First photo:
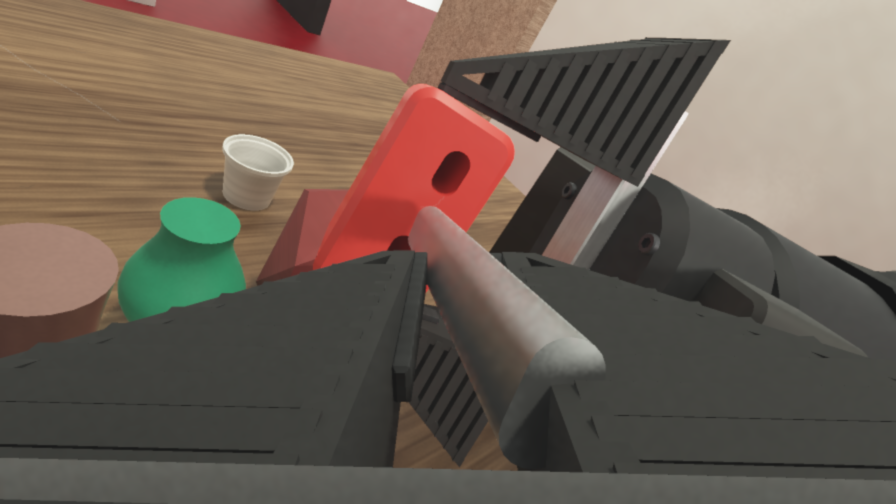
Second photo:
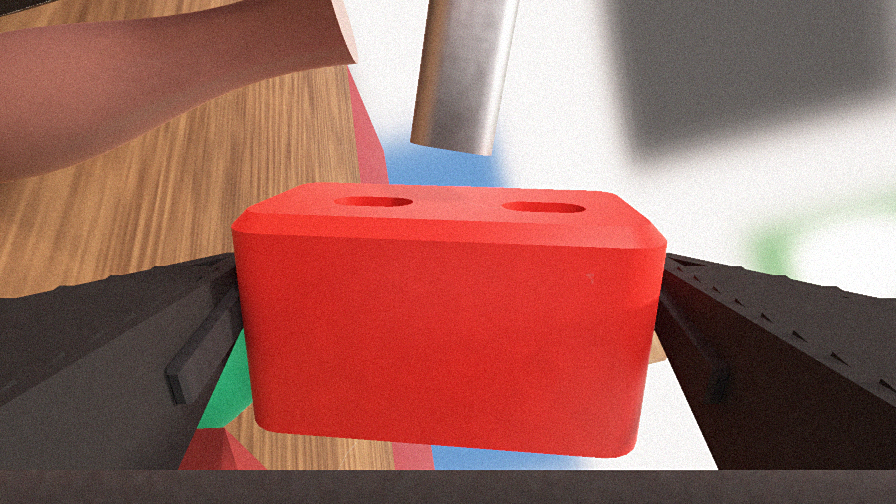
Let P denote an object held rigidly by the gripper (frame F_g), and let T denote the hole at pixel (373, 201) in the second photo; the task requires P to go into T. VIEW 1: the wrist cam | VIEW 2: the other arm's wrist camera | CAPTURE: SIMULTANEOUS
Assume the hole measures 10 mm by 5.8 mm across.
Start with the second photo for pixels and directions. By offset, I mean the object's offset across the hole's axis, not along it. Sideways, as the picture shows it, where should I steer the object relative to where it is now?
Further left

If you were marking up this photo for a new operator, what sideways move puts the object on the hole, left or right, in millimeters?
Left, 9.4 mm

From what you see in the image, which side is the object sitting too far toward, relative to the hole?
The right

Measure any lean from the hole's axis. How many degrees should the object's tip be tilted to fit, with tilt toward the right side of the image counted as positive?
8°

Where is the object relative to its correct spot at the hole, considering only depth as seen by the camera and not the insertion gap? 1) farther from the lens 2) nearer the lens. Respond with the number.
2

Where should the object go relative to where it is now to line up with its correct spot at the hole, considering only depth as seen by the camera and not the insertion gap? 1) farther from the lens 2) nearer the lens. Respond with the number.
1

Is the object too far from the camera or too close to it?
Too close to the camera, by 2.0 mm.
